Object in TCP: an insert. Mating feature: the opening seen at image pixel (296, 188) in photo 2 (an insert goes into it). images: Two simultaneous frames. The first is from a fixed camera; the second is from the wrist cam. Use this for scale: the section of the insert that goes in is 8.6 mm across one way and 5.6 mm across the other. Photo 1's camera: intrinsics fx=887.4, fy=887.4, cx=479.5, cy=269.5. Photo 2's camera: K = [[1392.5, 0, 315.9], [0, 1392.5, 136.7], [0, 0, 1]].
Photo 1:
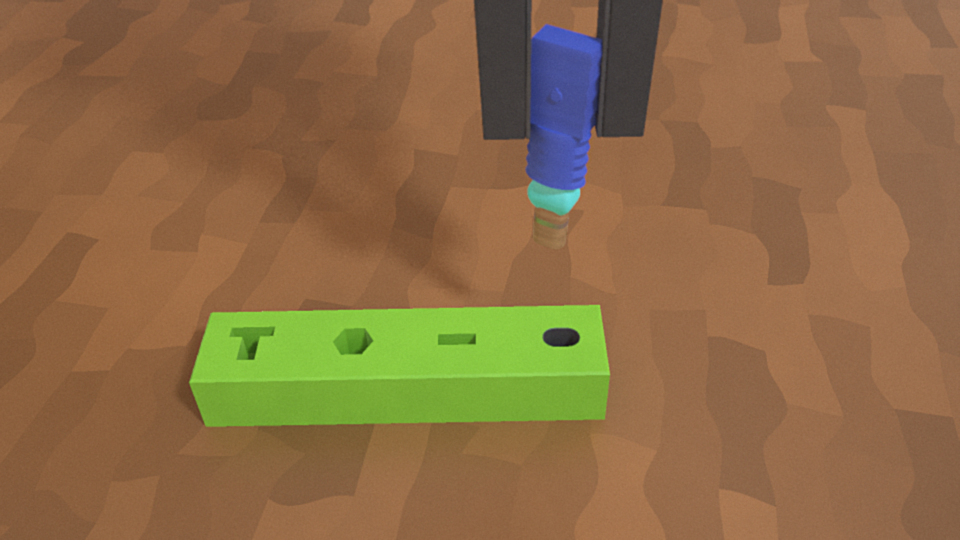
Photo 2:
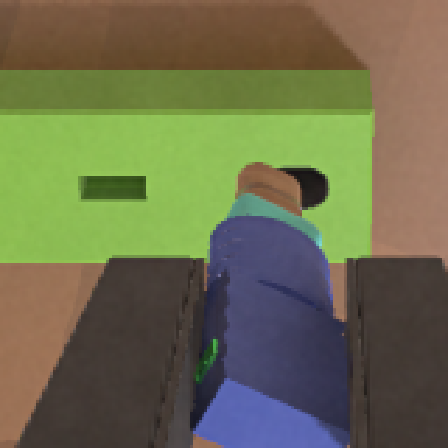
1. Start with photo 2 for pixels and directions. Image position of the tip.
[268, 186]
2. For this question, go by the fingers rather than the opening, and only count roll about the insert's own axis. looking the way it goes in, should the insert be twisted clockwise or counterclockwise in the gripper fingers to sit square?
counterclockwise
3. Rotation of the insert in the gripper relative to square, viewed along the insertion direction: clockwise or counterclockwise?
Clockwise
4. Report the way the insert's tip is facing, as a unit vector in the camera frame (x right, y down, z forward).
[-0.04, -0.38, 0.93]
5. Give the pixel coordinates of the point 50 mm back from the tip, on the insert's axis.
[273, 401]
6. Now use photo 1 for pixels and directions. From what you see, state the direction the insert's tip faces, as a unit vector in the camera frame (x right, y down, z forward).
[-0.02, 0.73, 0.69]
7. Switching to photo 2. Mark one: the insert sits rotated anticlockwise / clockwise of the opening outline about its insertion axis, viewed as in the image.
clockwise
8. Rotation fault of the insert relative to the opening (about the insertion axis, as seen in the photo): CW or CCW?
CW
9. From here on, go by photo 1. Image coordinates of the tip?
[549, 240]
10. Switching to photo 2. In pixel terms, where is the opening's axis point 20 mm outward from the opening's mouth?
[294, 248]
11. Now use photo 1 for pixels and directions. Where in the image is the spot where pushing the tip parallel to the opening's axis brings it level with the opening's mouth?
[546, 308]
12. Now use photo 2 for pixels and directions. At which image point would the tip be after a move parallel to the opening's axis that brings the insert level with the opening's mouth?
[273, 120]
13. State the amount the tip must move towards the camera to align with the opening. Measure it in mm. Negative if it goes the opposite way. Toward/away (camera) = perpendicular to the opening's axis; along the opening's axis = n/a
-10
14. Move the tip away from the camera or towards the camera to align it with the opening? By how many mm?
away, 10 mm
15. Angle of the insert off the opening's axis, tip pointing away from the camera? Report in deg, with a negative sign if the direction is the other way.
0
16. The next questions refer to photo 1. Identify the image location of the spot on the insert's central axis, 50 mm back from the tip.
[565, 62]
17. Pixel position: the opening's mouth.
[561, 337]
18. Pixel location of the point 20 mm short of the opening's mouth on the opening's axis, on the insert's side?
[564, 281]
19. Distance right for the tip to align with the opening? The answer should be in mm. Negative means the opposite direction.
4
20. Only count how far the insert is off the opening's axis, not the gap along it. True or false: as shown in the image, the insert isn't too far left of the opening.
False
